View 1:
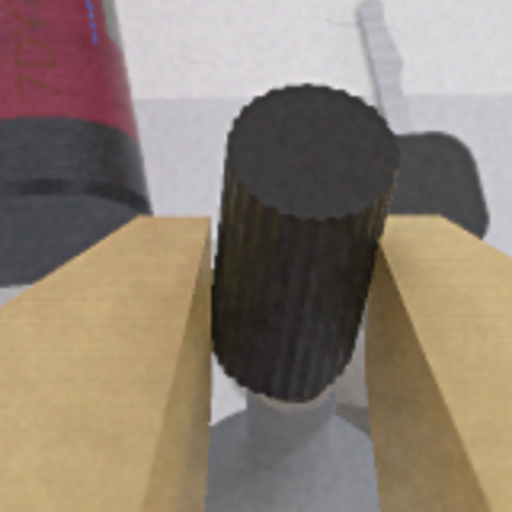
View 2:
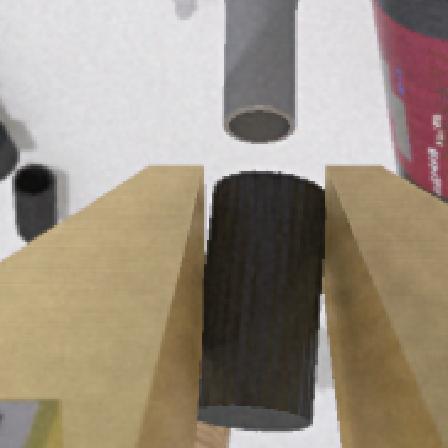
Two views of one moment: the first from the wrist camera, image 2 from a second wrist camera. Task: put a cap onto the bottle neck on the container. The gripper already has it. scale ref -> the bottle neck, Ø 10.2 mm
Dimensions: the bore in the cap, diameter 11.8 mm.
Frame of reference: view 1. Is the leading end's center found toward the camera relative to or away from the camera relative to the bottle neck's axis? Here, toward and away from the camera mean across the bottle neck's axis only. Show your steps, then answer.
View 1: leading end at (281, 334), bottle neck at (293, 369)
View 2: leading end at (270, 193), bottle neck at (259, 126)
Let g be the gap along the axis, d the offset away from view 1's camera, and s the offset to the right in view 1
s ≈ -1.5 mm
In view 1 it looks 3.5 mm out along the axis: 0.43 g + 0.9 d + 0.01 s = 3.5
In view 2 it looks 8.9 mm out along the axis: 0.86 g + 0.51 d - 0.03 s = 8.9
Solving: g = 11.1 mm, d = -1.4 mm
=> Toward
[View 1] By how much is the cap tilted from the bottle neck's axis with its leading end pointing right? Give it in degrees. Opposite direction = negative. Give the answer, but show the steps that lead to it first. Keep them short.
Leading end at (281, 334)
30 mm back along its center line: (312, 153)
If it were straight, that would be at (289, 182)
The difference has a component of 21.6 px right
At about 11.38 px/mm, that's 21.6 / 11.38 = 1.9 mm
Its back end leans asin(1.9 / 30) = 4° that way, so its leading end points left
=> -4
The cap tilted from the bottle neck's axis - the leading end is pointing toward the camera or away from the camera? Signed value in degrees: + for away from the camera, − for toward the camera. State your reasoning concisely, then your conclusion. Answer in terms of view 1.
Leading end at (281, 334)
30 mm back along its center line: (312, 153)
If it were straight, that would be at (289, 182)
The difference has a component of 31.5 px away from the camera
At about 9.66 px/mm, that's 31.5 / 9.66 = 3.3 mm
Its back end leans asin(3.3 / 30) = 6° that way, so its leading end points toward the camera
=> -6
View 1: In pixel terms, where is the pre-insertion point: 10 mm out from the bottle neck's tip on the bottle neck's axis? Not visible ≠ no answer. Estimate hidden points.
(296, 328)
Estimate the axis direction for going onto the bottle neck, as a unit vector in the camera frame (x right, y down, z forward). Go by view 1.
[-0.02, 0.45, 0.89]
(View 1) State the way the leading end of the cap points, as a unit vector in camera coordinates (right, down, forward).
[-0.09, 0.54, 0.84]
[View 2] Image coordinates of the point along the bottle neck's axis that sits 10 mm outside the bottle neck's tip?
(258, 190)
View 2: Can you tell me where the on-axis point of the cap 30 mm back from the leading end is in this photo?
(251, 415)
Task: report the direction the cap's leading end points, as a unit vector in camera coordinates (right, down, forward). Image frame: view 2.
[0.09, -0.94, 0.33]
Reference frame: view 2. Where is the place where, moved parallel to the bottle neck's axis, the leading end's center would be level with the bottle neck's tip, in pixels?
(271, 121)
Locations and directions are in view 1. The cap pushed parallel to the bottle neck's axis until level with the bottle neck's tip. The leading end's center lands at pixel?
(279, 379)
